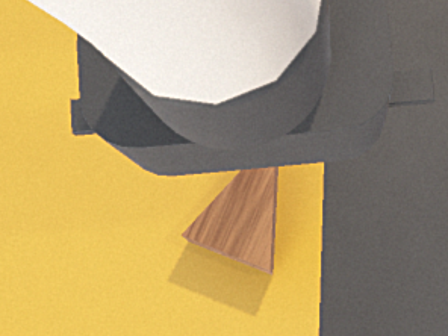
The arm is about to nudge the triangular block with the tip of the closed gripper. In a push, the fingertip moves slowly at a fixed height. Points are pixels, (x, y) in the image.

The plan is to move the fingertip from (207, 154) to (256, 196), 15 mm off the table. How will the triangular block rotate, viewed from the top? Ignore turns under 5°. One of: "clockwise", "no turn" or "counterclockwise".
clockwise
